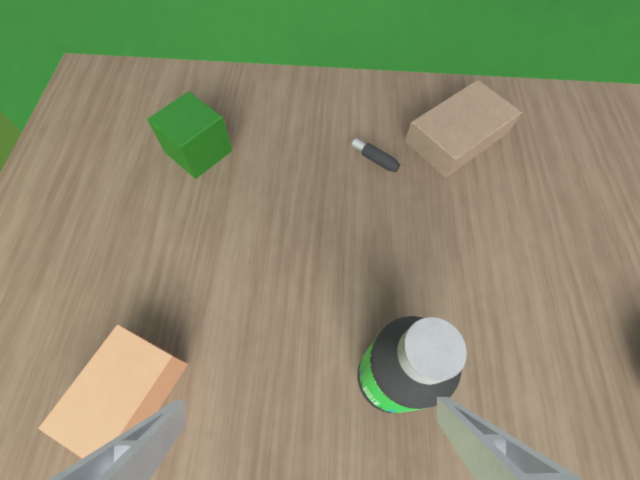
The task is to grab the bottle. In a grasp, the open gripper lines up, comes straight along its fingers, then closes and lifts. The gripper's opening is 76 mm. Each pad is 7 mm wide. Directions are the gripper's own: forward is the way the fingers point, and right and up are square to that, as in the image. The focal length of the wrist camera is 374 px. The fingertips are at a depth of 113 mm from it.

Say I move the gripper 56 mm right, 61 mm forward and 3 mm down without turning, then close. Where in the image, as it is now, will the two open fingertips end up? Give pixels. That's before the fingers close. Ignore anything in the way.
(350, 361) and (511, 359)

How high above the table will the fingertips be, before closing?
103 mm

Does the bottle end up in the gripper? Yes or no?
Yes

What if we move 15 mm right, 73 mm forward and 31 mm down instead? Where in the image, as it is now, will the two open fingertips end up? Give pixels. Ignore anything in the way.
(264, 411) and (417, 408)

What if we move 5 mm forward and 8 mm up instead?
(191, 380) and (431, 377)

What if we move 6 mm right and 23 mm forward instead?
(224, 385) and (433, 382)

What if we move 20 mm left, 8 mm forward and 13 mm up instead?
(129, 363) and (366, 360)

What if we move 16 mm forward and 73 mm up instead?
(202, 180) and (418, 180)

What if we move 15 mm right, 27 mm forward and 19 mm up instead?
(250, 330) and (452, 328)

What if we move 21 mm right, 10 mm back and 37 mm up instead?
(249, 293) and (519, 291)
